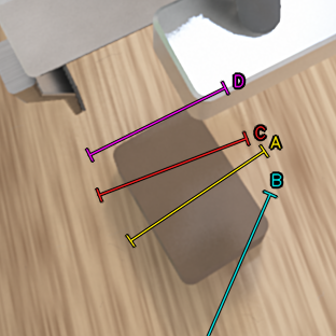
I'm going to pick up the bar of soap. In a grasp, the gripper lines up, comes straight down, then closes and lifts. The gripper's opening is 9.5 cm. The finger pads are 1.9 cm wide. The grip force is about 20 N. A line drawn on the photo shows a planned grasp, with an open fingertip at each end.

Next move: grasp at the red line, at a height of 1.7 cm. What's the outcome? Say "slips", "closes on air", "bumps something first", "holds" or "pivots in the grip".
holds
